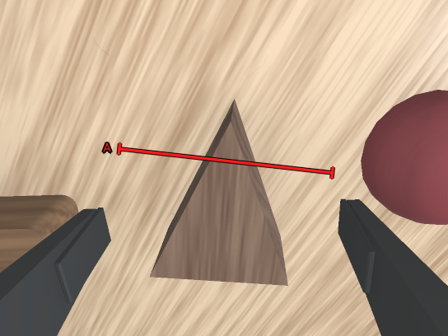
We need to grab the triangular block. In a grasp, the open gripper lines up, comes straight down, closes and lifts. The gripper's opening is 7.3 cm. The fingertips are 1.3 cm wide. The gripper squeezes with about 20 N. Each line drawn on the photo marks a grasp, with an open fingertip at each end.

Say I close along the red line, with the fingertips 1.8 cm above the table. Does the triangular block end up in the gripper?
Yes.
